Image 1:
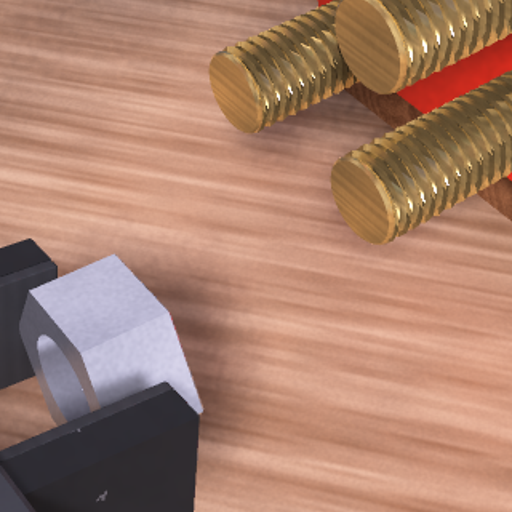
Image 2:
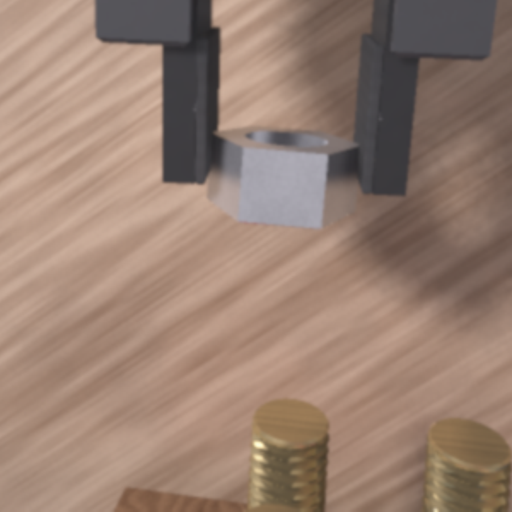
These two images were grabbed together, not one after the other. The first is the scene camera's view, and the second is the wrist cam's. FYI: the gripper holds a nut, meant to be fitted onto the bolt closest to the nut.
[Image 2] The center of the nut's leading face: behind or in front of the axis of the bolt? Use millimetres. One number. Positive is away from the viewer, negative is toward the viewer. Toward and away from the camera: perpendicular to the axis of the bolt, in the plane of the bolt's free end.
1
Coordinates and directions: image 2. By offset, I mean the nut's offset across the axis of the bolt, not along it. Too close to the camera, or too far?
Too far.
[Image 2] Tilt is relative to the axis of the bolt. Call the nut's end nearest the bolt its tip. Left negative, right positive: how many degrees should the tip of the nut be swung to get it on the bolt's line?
1.7°
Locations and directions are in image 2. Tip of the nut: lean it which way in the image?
Right
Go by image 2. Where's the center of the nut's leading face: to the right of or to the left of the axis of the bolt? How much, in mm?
4 mm left
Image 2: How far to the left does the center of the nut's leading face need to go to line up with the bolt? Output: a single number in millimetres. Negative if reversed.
-4
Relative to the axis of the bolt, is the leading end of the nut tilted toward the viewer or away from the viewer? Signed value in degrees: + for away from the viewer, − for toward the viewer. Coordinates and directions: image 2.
2.7
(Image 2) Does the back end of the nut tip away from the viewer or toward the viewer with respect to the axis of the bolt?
Toward
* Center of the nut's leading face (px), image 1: [149, 348]
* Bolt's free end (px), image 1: [359, 202]
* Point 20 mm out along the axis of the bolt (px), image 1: [257, 257]
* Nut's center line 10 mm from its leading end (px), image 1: [88, 377]
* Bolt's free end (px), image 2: [291, 418]
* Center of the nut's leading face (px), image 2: [280, 206]
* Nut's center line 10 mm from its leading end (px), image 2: [284, 156]
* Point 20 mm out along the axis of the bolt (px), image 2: [296, 321]
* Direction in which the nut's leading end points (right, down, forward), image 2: [-0.08, 0.99, 0.11]
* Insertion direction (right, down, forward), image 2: [-0.05, 1.00, 0.06]
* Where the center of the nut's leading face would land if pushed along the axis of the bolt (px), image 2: [269, 412]
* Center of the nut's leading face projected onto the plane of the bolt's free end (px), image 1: [376, 223]
